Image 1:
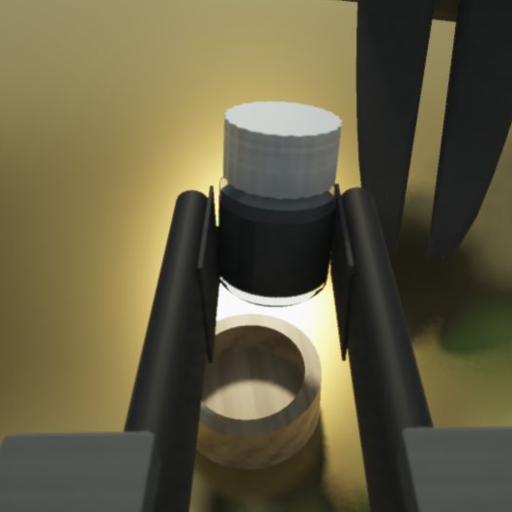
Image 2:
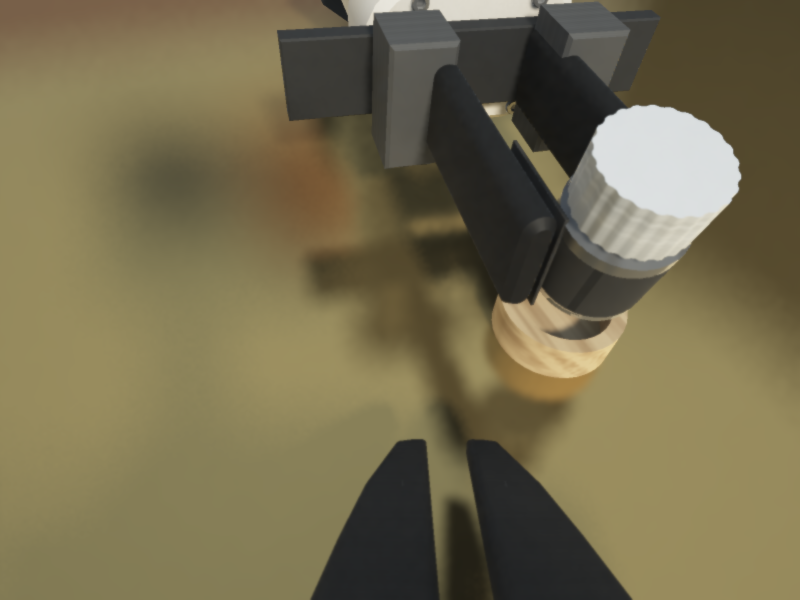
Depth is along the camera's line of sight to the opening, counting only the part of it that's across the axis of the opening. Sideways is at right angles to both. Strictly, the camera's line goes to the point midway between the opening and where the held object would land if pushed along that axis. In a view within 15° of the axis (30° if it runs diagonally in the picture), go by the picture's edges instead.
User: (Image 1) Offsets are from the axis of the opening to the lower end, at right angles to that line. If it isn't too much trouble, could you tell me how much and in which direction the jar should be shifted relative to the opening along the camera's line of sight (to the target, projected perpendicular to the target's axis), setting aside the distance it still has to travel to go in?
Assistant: 7.3 mm toward the camera

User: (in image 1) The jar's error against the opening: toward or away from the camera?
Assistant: Away

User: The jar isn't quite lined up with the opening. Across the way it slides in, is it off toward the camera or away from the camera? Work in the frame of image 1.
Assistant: away

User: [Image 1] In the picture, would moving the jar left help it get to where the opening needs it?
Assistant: Yes

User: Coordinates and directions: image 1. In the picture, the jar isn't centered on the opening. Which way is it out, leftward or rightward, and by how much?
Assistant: Rightward, 5.8 mm

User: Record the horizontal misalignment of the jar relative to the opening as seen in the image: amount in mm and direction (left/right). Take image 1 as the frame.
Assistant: 5.8 mm right

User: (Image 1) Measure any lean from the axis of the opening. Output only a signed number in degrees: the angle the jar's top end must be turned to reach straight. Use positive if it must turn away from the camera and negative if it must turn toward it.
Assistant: -10.9

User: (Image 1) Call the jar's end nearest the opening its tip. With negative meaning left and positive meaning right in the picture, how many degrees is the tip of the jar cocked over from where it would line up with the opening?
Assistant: -4.9°
